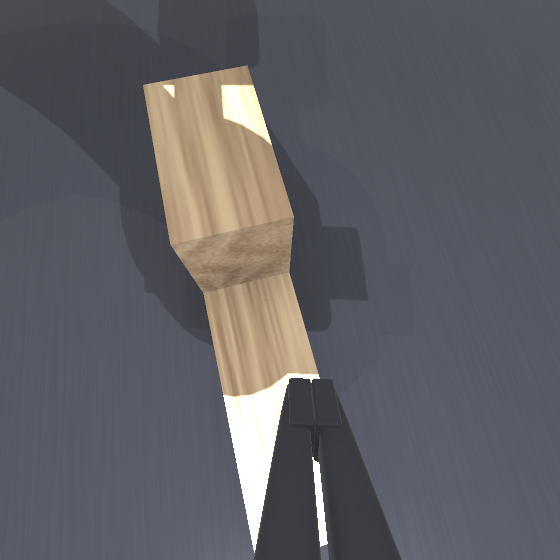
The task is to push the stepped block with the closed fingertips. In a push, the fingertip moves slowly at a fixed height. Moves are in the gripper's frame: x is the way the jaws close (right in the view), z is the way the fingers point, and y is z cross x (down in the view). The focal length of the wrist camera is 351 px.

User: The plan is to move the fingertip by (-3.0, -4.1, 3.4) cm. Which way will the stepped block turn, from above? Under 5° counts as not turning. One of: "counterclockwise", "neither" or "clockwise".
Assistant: neither

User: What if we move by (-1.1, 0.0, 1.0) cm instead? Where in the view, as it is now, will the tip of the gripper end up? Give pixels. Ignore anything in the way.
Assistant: (275, 375)
